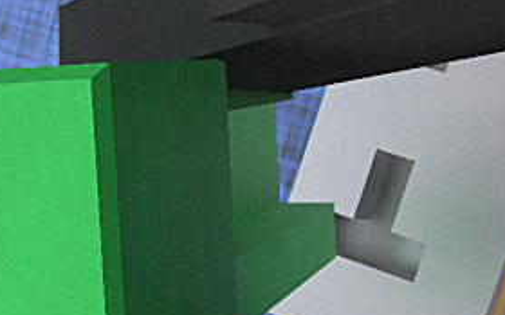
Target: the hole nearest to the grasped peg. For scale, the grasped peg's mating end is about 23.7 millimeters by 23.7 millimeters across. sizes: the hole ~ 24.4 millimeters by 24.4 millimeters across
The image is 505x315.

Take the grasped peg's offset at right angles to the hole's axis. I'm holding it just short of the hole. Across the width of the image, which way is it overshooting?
To the left.
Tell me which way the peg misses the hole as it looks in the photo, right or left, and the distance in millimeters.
Left, 1.7 millimeters
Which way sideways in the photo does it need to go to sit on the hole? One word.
right
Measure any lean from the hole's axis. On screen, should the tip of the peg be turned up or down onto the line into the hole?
down
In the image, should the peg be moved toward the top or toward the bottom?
Bottom
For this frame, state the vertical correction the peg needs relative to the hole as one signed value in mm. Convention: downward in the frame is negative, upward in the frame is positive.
-2.6 mm
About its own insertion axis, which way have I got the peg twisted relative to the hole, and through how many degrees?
Counterclockwise, through 19.2 degrees.
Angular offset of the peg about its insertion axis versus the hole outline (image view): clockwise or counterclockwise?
counterclockwise
